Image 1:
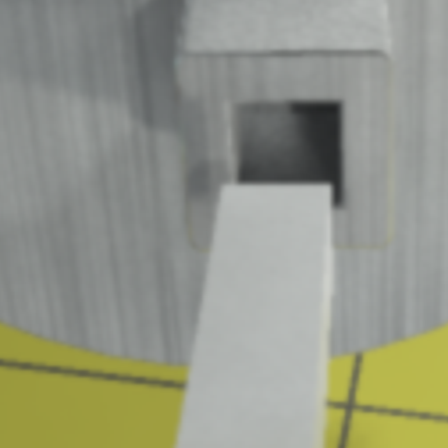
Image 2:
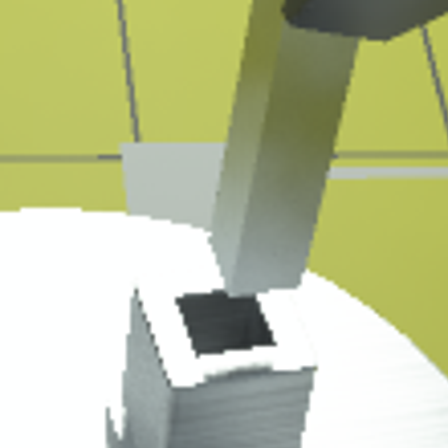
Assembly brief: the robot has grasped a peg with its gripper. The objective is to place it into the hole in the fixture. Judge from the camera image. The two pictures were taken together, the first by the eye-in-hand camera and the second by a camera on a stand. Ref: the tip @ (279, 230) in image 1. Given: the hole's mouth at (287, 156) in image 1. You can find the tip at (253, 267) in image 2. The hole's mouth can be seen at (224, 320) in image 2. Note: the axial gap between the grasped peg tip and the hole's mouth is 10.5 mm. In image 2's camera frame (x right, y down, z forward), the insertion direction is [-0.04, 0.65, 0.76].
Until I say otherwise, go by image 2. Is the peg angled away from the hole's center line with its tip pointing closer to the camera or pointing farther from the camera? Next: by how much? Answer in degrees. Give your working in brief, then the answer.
Tip at (253, 267)
30 mm back along its center line: (288, 100)
If it were straight, that would be at (281, 95)
The difference has a component of 4.6 px closer to the camera
At about 5.52 px/mm, that's 4.6 / 5.52 = 0.8 mm
Its rear end leans asin(0.8 / 30) = 2° that way, so its tip points farther from the camera
Answer: 2° farther

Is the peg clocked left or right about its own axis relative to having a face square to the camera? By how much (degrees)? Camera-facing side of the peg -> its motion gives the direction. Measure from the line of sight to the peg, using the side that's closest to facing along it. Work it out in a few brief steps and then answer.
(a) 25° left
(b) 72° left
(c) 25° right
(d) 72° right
Across its tip, its midline runs from (221, 271) to (285, 263)
Square to the camera, that would run from (220, 260) to (286, 274)
So it's rolled about 25° right
Answer: c

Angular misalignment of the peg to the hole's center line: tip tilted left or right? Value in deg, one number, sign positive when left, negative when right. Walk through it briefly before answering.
Tip at (253, 267)
30 mm back along its center line: (288, 100)
If it were straight, that would be at (281, 95)
The difference has a component of 7.4 px right
At about 8.32 px/mm, that's 7.4 / 8.32 = 0.9 mm
Its rear end leans asin(0.9 / 30) = 2° that way, so its tip points left
Answer: +2
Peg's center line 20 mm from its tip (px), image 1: (266, 343)
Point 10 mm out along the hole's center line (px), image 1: (285, 202)
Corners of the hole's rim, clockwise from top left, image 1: (228, 104), (341, 102), (343, 206), (235, 208)
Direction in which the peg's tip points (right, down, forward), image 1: [0.00, -0.65, 0.76]
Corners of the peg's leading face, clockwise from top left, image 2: (212, 247), (276, 238), (295, 288), (230, 296)
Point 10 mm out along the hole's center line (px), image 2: (232, 268)
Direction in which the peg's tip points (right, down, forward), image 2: [-0.07, 0.62, 0.78]
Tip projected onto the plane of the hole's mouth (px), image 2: (244, 321)
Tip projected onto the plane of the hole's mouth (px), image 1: (280, 181)

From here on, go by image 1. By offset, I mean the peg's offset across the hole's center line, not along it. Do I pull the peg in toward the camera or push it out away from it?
Pull it in toward the camera, 2.6 mm.
